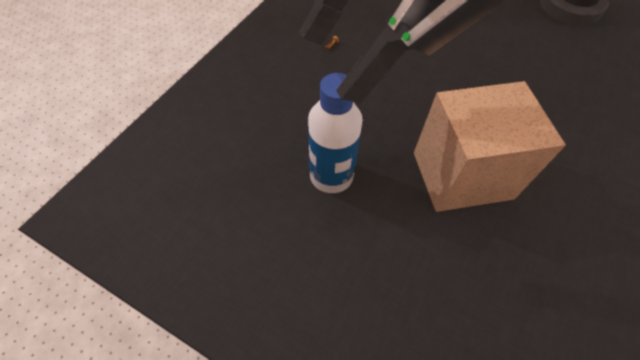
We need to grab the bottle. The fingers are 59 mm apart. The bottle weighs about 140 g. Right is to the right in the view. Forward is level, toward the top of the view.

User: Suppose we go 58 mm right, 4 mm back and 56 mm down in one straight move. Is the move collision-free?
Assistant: Yes.
